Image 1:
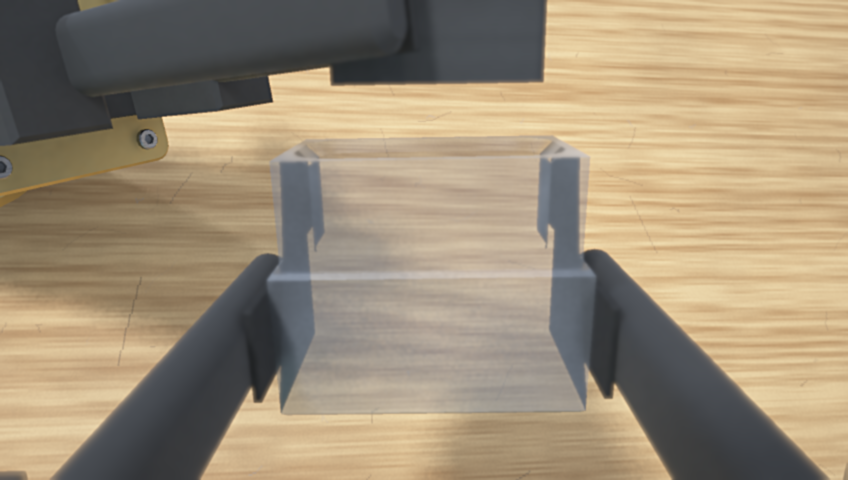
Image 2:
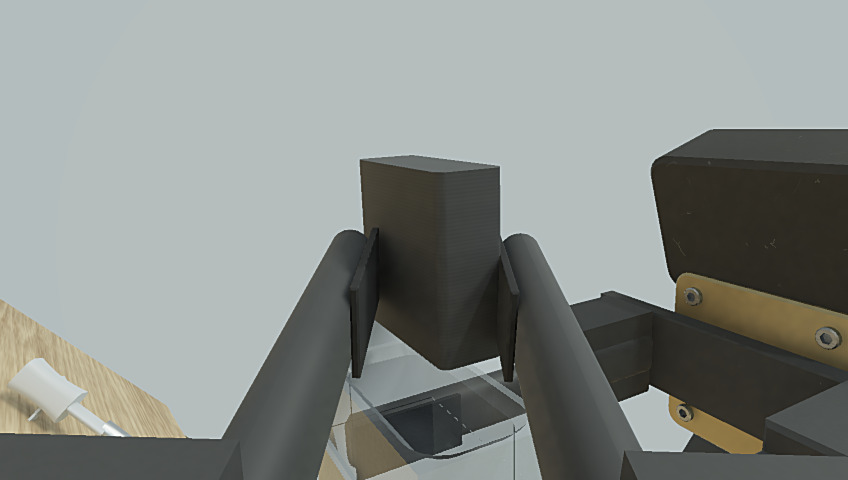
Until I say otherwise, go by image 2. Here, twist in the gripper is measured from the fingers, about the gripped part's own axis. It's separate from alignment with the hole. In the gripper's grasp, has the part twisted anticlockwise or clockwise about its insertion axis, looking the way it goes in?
Anticlockwise
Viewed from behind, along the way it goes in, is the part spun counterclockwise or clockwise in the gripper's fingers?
counterclockwise
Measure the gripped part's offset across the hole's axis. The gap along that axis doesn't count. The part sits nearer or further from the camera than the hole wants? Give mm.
Further, 1.9 mm.
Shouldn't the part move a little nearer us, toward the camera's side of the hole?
Yes
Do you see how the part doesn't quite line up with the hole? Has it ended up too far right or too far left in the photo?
It's ended up too far right.
